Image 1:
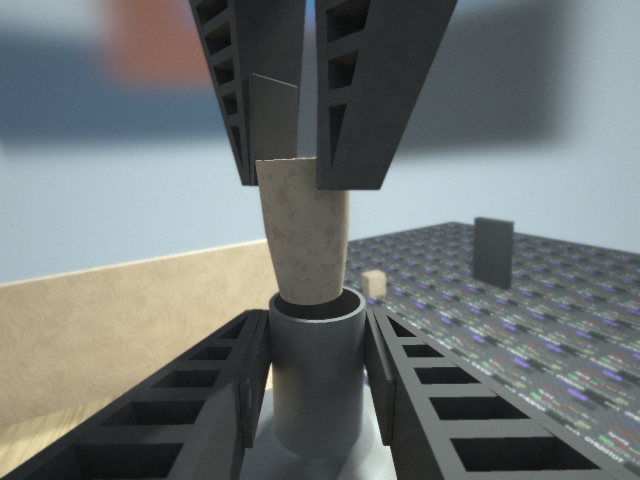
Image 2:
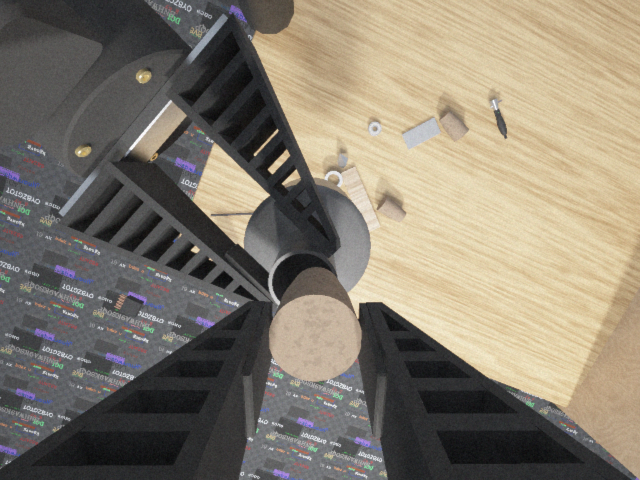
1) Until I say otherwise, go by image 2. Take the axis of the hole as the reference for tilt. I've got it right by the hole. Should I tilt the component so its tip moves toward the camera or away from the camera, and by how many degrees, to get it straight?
Tip toward the camera, 3.5°

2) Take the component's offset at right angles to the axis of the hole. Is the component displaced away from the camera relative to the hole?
Yes

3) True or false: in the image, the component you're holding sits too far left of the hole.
False
